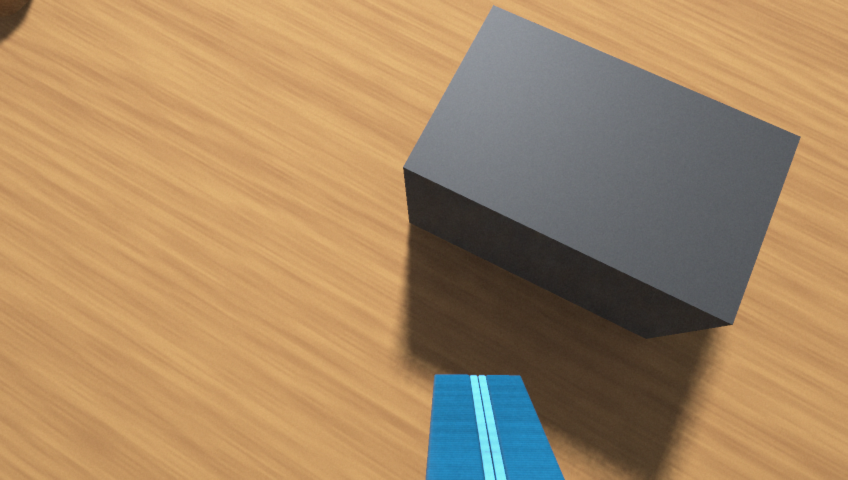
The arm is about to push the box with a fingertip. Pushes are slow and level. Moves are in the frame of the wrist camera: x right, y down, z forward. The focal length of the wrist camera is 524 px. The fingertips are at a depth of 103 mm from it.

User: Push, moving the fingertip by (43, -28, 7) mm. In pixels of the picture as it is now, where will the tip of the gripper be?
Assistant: (676, 269)

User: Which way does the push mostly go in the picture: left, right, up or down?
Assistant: right

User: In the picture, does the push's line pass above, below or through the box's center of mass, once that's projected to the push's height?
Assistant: Below it

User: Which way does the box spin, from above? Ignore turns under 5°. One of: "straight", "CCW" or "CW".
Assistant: CCW

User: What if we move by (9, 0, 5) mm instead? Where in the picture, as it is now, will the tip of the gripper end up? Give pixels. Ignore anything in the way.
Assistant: (518, 404)

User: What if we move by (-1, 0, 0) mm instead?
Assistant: (469, 412)

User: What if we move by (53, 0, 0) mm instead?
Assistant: (746, 412)
